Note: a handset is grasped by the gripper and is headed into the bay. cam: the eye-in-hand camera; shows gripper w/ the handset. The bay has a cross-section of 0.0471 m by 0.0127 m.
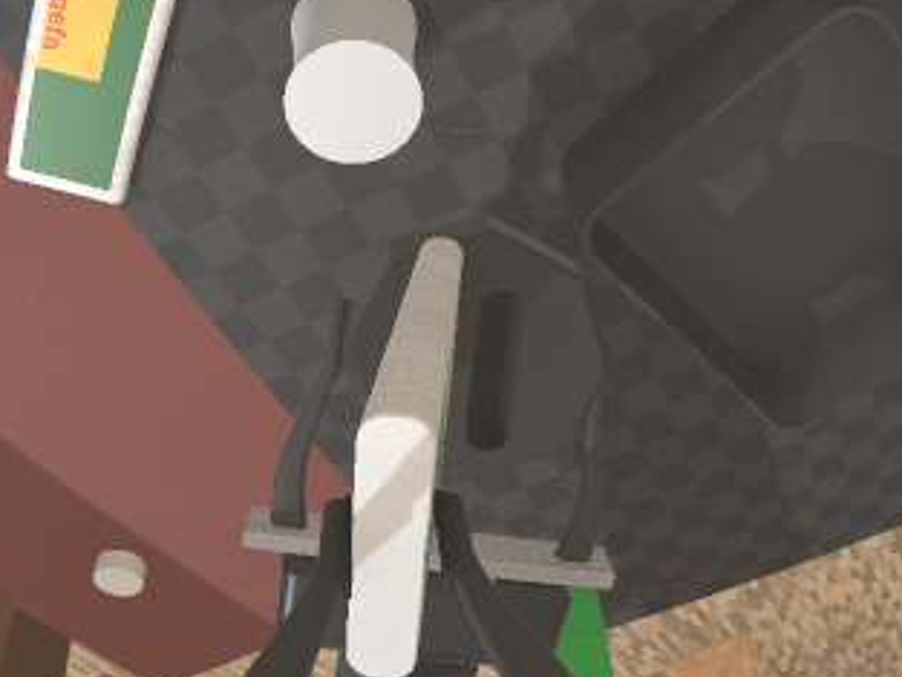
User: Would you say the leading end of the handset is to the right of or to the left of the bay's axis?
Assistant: Left
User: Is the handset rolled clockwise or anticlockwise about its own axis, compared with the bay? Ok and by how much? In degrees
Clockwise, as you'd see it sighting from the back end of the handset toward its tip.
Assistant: Anticlockwise, 1°
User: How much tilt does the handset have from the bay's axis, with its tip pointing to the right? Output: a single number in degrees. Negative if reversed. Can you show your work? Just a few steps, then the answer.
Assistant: Tip at (435, 322)
50 mm back along its center line: (421, 393)
If it were straight, that would be at (452, 394)
The difference has a component of 29.0 px to the left
At about 4.81 px/mm, that's 29.0 / 4.81 = 6.0 mm
Its back end leans asin(6.0 / 50) = 7° that way, so its tip points to the right
=> 7
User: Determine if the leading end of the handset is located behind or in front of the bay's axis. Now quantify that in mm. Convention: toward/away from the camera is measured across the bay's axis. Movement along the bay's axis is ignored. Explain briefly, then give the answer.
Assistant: Tip at (435, 322), bay at (494, 373)
Gap along the axis ≈ 6.7 mm
Pushed straight in, it lands at (434, 314)
Its miss has a component of 74.0 px toward the viewer
Scale that way ≈ 3.48 px/mm
Offset = 74.0 / 3.48 = 21.3 mm
=> In front, 21.3 mm
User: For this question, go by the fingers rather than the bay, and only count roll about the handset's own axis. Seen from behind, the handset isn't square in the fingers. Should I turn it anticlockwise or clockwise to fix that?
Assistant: anticlockwise
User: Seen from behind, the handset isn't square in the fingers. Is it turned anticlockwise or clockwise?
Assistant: clockwise
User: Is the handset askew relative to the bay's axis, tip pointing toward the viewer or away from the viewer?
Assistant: Away
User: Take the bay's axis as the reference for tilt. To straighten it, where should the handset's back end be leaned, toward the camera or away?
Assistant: It should be leaned away from the camera.
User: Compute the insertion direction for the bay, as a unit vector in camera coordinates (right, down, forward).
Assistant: [-0.02, -0.39, 0.92]
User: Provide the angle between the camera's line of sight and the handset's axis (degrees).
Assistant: 17°
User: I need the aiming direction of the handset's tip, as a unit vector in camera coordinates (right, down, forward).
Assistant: [0.11, -0.38, 0.92]
